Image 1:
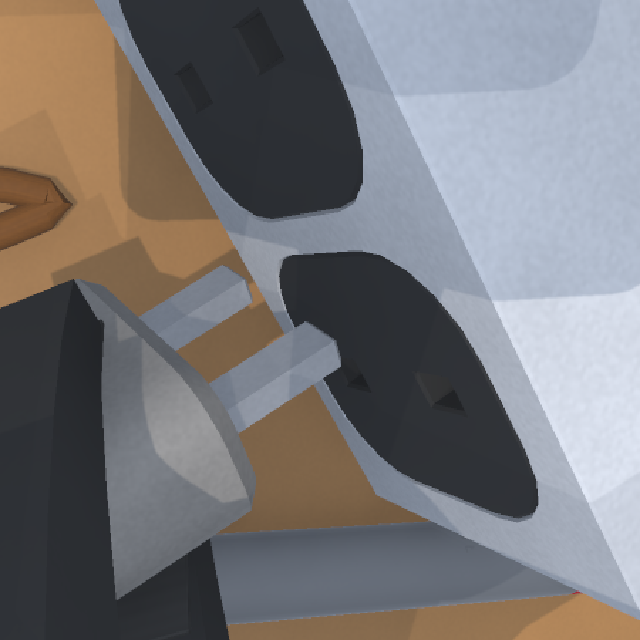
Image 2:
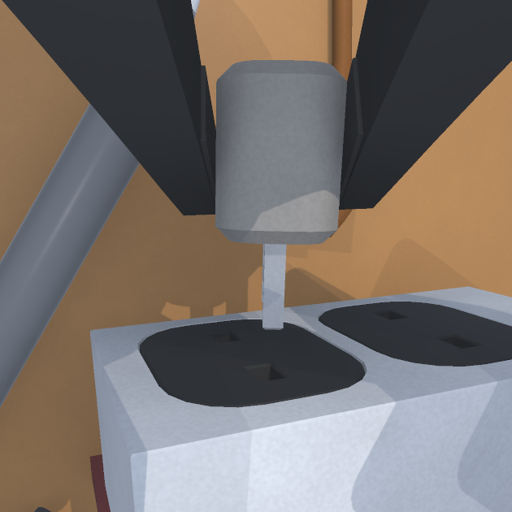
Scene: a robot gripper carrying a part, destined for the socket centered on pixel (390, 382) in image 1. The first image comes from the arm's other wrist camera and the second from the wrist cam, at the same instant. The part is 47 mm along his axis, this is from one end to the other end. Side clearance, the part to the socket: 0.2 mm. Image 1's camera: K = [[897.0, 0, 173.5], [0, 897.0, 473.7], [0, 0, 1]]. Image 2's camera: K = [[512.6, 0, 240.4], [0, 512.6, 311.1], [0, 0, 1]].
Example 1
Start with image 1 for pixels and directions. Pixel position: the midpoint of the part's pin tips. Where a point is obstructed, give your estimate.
(280, 309)

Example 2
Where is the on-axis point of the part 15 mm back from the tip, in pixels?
(187, 368)

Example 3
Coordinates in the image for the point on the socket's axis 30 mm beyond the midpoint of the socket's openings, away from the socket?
(193, 524)

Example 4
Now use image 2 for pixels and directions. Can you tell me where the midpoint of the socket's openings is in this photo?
(243, 352)

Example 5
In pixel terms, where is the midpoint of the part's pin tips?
(270, 312)

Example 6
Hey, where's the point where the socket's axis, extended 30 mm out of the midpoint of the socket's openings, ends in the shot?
(240, 190)

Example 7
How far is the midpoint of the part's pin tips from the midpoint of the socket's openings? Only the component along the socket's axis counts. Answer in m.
0.003 m

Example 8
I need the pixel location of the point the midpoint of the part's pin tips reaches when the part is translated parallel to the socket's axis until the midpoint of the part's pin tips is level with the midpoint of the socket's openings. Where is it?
(270, 325)

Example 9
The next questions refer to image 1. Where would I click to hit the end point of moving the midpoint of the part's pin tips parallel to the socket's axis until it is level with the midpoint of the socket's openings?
(298, 297)

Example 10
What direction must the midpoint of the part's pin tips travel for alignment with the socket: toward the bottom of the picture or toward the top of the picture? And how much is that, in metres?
0.016 m down

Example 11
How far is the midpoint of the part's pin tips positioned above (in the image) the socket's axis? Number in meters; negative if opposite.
0.016

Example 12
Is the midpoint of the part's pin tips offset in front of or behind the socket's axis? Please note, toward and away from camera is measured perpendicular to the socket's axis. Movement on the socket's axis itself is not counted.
behind

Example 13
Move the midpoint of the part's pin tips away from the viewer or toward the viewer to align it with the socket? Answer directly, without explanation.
toward

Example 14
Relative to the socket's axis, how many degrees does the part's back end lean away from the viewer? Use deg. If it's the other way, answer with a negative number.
-1

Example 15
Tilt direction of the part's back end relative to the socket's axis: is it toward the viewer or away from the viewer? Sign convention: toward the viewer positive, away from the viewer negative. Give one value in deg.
1

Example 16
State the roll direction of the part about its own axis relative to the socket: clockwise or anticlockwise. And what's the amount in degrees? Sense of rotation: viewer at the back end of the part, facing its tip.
22° clockwise

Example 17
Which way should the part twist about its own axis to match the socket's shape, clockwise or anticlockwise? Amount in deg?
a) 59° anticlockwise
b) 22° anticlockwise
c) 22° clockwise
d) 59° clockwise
b

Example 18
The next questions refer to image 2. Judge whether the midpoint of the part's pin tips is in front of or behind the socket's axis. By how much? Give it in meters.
0.018 m behind
